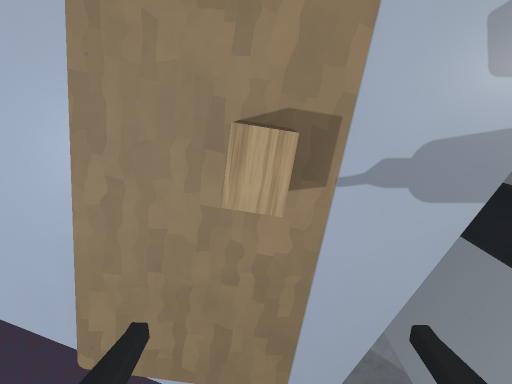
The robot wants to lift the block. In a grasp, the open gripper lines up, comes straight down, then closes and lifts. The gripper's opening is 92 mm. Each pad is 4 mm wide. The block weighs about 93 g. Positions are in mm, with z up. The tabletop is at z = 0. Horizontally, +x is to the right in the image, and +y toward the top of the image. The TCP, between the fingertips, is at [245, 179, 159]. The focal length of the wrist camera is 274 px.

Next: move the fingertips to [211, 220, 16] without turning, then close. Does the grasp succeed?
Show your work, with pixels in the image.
Open fingertips: [171, 156] and [283, 156]
Their height above the table: 16 mm
Way in: a finger hits the block at [290, 162].
Answer: No.

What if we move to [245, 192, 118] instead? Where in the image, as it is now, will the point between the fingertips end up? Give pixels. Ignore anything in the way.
[273, 244]

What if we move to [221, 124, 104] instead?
[231, 335]

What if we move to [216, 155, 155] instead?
[202, 372]

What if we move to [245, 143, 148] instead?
[274, 379]
